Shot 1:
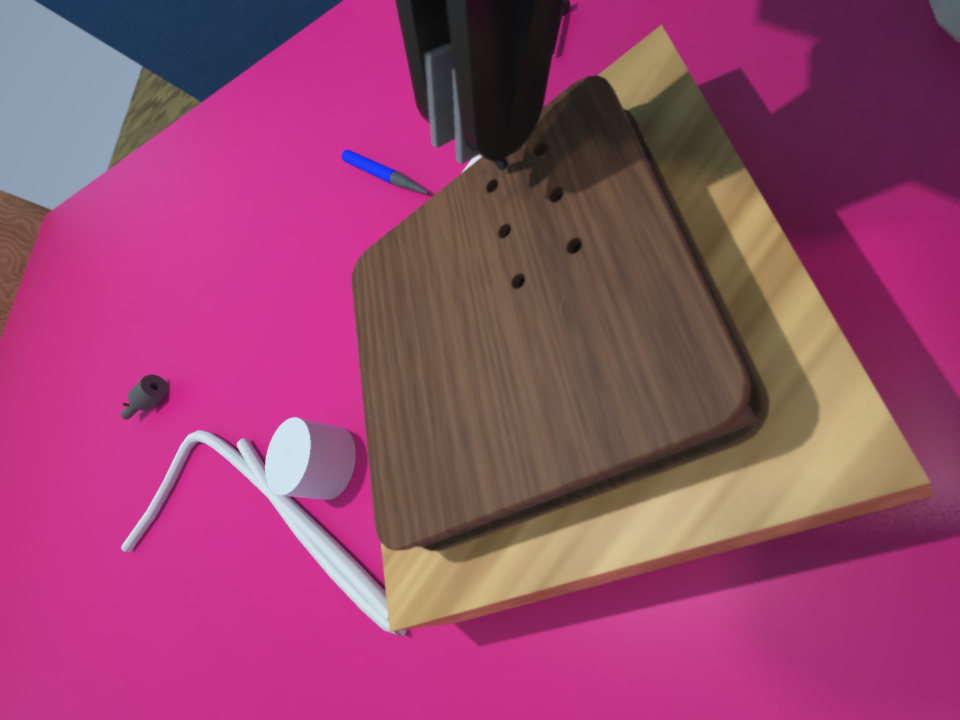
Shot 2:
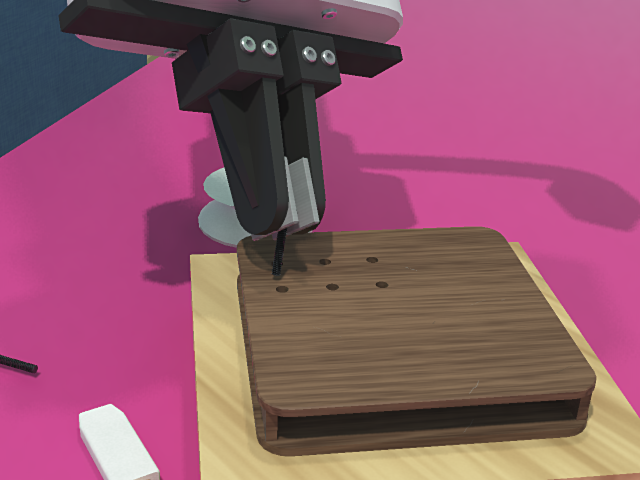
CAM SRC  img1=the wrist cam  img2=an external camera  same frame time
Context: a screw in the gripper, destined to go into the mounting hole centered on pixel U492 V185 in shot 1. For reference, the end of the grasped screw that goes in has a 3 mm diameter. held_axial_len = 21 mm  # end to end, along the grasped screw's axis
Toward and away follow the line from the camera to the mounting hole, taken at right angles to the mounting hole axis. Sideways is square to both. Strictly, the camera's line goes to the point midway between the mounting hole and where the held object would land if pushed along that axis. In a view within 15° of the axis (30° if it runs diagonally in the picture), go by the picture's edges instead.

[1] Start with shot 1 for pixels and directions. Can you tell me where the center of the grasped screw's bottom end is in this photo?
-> [502, 165]
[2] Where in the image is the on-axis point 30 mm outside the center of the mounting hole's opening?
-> [410, 119]
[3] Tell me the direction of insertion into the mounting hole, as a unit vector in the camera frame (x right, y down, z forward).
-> [0.63, 0.26, 0.73]
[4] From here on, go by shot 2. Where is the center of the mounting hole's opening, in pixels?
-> [282, 289]
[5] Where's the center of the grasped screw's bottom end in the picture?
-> [275, 274]
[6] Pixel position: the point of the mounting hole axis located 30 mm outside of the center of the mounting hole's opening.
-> [284, 202]
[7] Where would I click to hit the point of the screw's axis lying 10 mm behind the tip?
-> [280, 243]
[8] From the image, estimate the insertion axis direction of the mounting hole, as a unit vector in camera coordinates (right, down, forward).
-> [-0.03, 0.87, 0.48]
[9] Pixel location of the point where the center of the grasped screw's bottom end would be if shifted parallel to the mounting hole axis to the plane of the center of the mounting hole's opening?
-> [275, 280]
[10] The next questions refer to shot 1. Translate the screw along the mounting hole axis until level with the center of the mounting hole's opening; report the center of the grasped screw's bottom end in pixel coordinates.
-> [507, 169]
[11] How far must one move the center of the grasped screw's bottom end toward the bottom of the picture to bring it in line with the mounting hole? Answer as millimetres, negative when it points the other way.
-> 5.7
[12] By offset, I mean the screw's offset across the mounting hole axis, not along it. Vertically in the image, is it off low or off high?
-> High
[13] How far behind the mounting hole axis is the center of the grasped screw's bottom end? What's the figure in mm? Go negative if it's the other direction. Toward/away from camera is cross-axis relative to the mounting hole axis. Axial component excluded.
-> -0.9
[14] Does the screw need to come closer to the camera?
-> No.
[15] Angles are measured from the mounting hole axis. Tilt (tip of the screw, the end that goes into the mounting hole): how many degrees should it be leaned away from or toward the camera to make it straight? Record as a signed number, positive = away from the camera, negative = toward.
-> -15.3°
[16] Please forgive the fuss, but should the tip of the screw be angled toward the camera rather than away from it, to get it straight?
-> Yes
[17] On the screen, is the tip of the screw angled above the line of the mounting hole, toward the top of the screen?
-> No
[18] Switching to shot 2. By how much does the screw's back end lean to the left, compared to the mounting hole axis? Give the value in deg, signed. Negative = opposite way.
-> -7.1
